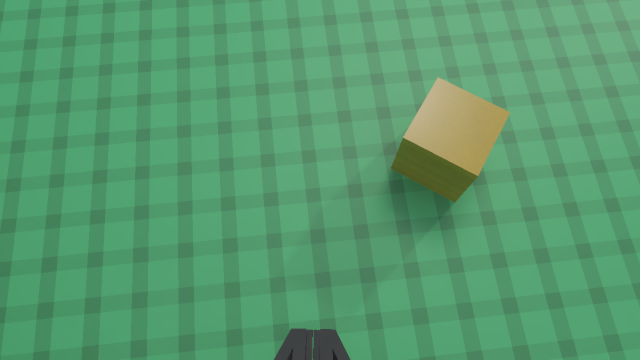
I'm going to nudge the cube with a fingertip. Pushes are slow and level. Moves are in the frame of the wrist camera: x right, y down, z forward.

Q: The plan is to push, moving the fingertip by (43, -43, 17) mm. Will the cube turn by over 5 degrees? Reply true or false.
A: true
